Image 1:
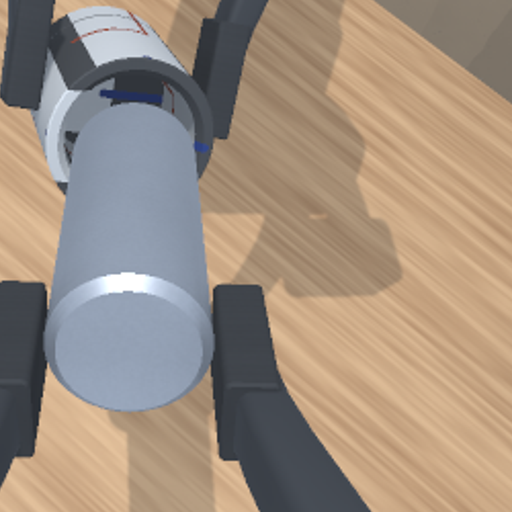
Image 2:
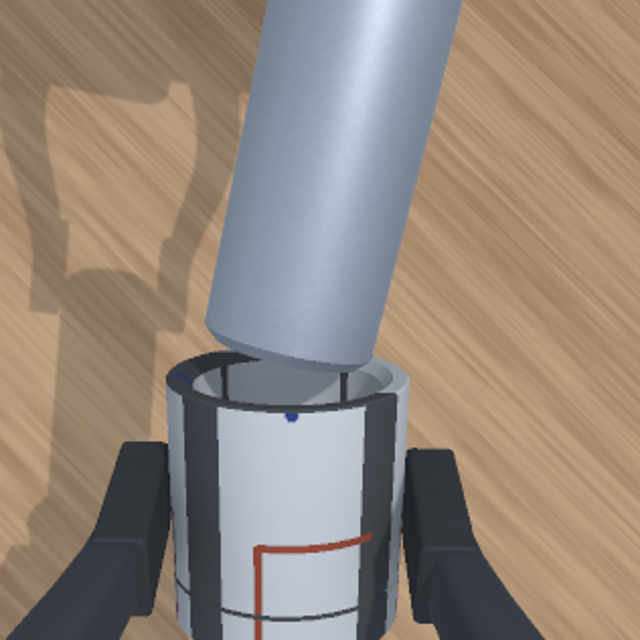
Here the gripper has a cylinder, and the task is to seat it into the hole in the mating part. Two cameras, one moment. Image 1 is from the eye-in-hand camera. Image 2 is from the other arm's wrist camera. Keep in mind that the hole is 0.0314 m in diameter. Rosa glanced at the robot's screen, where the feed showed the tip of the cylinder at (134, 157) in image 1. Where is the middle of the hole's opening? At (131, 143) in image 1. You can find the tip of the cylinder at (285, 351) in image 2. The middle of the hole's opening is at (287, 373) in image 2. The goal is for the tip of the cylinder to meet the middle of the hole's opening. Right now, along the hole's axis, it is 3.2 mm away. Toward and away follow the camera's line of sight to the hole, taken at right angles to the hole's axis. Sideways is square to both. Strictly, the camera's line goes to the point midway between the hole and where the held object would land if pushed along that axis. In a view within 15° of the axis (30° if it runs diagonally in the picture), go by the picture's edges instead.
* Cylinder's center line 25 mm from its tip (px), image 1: (132, 207)
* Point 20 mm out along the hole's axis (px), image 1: (151, 178)
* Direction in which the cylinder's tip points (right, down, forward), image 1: [0.00, -0.57, 0.82]
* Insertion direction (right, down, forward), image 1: [-0.22, -0.54, 0.81]
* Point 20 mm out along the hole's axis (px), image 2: (288, 250)
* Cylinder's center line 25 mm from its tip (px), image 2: (320, 199)
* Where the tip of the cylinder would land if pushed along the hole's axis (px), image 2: (285, 370)
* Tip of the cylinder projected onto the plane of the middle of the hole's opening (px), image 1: (131, 152)
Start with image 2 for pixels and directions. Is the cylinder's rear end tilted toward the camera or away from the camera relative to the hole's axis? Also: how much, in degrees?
3.6° away
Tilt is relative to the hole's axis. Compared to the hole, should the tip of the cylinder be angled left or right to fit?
Right.
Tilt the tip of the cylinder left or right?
Right
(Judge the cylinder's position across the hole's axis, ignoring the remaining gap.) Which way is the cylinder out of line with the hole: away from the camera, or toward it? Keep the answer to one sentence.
It is out of line away from the camera.
